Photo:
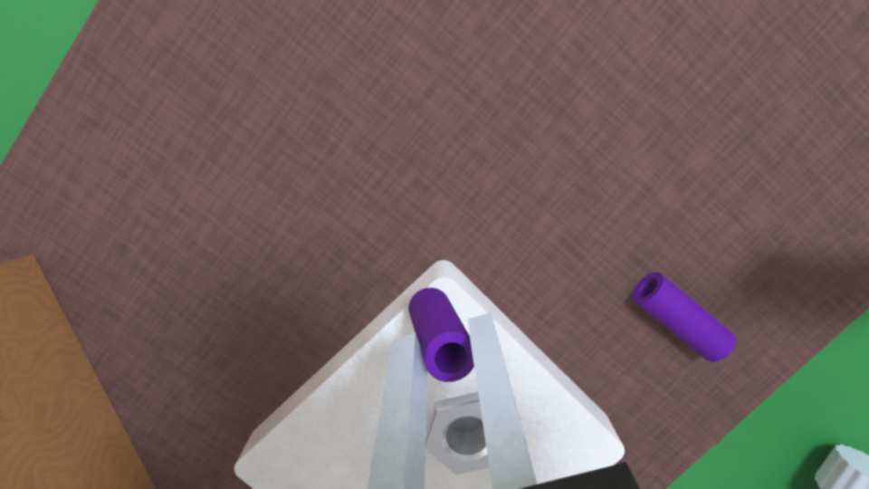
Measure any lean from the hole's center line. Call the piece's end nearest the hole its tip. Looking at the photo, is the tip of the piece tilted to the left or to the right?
To the left.

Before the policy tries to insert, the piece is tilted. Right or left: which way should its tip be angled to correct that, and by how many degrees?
Right, 9 degrees

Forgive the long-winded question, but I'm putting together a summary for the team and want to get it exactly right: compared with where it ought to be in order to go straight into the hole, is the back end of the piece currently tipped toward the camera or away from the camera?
Toward

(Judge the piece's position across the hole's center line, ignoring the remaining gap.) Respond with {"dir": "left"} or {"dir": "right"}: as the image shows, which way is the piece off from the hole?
{"dir": "left"}

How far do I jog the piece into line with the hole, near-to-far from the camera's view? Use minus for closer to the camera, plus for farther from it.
+44 mm

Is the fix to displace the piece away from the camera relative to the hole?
Yes
